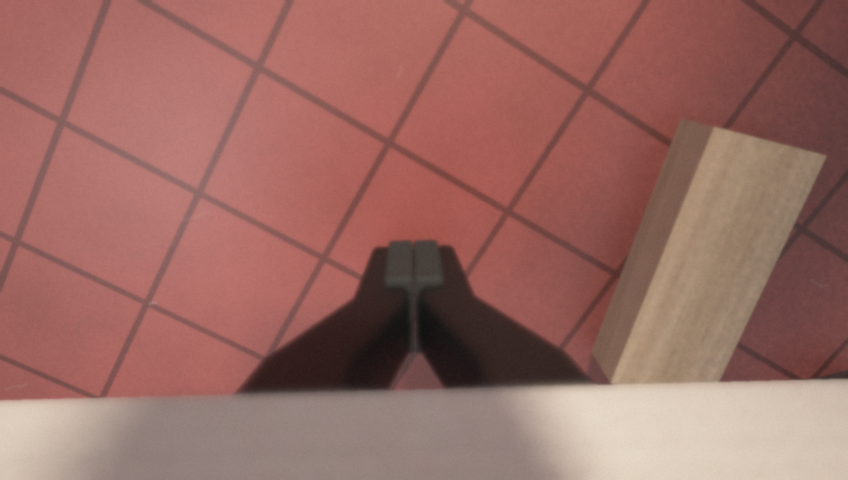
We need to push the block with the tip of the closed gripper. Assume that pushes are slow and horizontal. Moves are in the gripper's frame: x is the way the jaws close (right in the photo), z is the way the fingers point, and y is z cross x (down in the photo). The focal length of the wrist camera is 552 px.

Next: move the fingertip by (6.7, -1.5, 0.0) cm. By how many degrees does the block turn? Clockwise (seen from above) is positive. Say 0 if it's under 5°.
36
